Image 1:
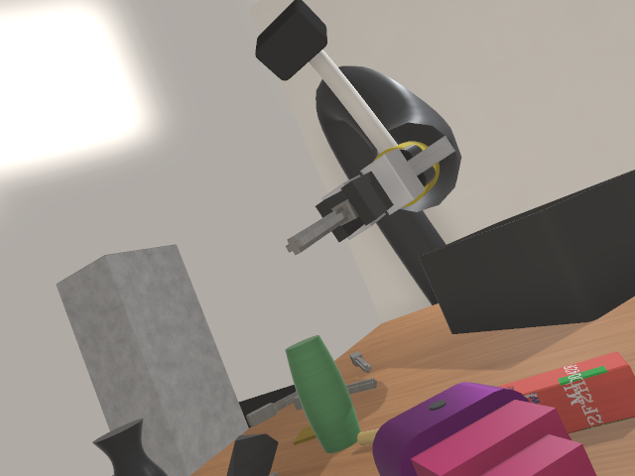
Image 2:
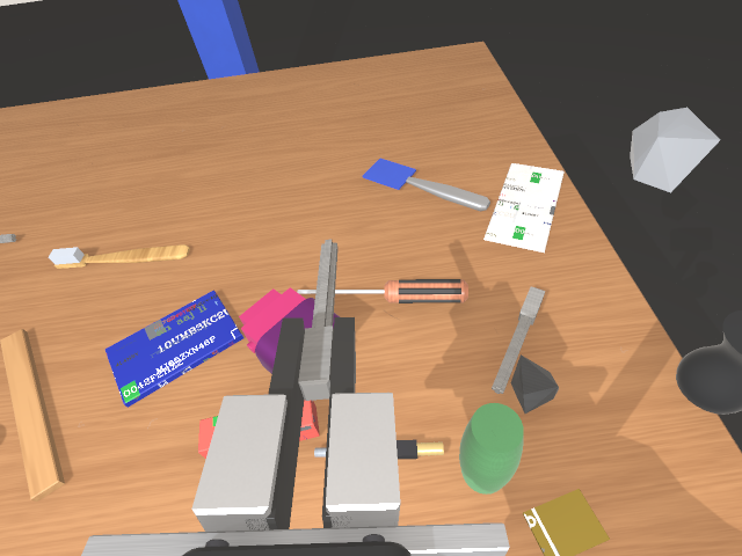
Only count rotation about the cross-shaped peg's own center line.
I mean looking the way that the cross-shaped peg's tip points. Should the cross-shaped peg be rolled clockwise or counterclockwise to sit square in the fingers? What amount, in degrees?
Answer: 7° clockwise
